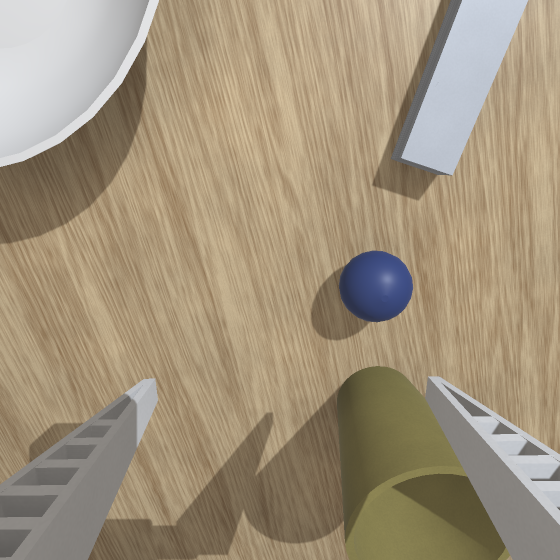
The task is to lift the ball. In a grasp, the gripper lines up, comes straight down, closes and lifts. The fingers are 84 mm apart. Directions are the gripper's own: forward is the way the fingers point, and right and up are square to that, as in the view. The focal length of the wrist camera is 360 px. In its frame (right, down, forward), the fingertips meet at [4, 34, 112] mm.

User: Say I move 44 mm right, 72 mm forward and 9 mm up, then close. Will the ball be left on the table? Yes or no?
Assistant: No

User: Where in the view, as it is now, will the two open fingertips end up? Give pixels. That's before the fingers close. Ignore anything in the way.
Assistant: [290, 287] and [459, 285]
